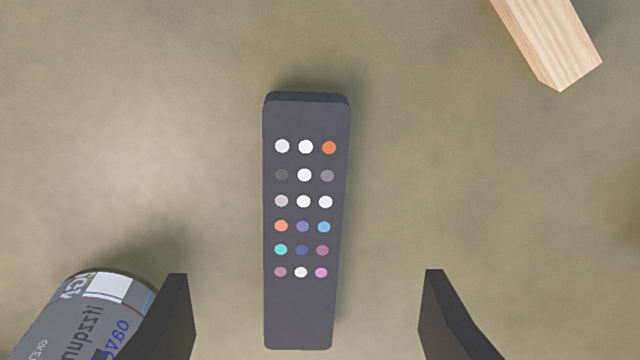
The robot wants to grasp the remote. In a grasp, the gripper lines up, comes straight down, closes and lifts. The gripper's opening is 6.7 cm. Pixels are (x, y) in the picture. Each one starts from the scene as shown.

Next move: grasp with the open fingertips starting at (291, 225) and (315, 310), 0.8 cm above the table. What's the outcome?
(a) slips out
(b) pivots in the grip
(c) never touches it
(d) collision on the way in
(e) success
d

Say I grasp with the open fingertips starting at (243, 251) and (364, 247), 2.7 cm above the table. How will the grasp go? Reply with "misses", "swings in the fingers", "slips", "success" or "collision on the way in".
misses

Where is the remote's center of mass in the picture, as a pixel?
(302, 235)
